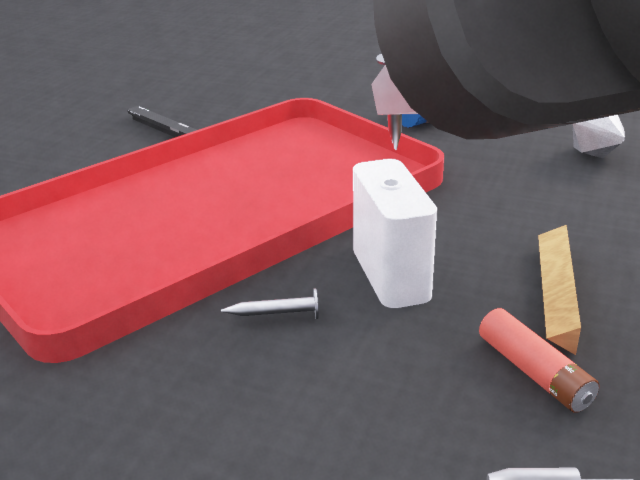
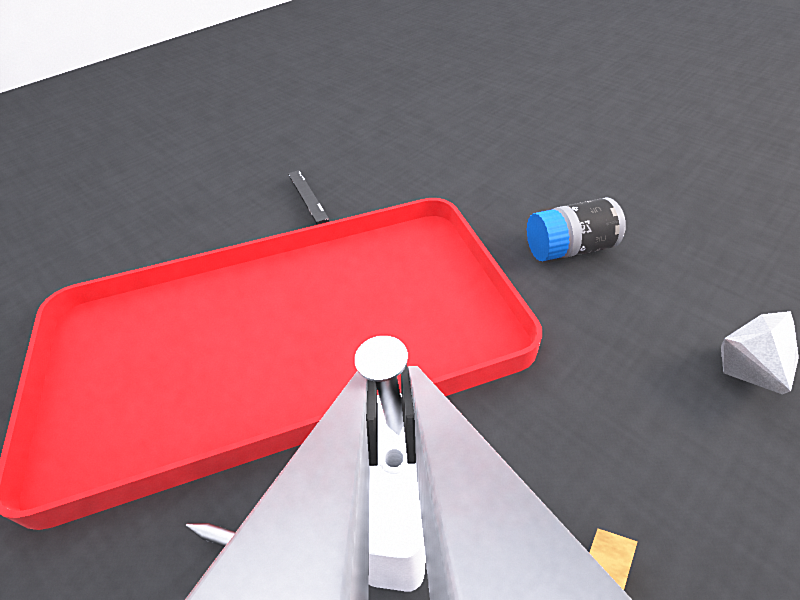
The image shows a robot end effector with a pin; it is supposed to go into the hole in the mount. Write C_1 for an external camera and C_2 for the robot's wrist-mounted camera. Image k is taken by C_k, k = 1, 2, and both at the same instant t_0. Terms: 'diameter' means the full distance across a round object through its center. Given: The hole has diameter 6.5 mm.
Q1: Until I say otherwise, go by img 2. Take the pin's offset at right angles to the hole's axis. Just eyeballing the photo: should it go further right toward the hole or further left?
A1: It should go further left.
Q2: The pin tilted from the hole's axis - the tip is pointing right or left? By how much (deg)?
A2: Right, 3°
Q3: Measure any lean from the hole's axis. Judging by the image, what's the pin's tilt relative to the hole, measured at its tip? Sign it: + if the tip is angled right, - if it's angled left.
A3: 3°
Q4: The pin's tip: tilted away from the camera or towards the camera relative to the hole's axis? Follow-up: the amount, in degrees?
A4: Towards, 1°
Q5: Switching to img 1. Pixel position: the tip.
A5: (395, 149)
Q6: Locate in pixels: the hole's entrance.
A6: (391, 182)
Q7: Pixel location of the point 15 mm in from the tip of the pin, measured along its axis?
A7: (394, 116)
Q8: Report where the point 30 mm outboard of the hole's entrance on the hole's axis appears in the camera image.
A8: (392, 118)
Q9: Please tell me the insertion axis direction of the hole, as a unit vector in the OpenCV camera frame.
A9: [0.03, 0.85, 0.52]
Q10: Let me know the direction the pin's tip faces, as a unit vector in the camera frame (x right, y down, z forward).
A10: [0.08, 0.84, 0.54]
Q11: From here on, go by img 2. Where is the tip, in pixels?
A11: (398, 434)
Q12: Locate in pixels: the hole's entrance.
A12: (394, 458)
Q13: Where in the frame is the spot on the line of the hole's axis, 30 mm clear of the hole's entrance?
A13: (388, 412)
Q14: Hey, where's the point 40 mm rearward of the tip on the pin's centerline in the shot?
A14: (381, 358)
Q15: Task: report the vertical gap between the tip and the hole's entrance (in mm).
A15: 15.1 mm
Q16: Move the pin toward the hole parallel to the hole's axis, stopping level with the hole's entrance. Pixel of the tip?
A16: (400, 455)
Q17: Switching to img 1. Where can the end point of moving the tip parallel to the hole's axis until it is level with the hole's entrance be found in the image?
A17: (395, 180)
